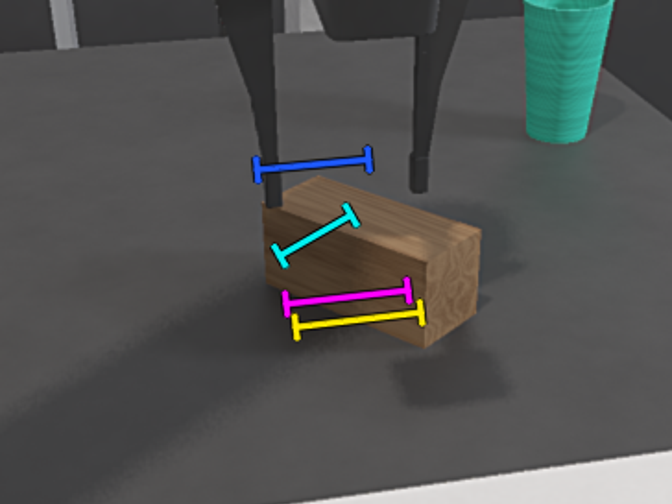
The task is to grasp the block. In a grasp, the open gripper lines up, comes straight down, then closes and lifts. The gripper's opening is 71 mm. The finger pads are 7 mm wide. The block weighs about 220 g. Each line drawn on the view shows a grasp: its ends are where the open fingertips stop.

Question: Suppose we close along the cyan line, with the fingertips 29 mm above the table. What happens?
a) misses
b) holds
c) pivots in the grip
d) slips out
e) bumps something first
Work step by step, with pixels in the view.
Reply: Open fingertips: (279, 255) and (351, 215)
Way in: clear.
The fingers overlap it by 26 mm from their tips.
Width at the pads: 52 mm
Once gripped, the pads press on it head-on.
Weight: about 220 g
Center of mass: (368, 257), 43 mm horizontally from the middle of where it's gripped
The pads can hold that.
Answer: b
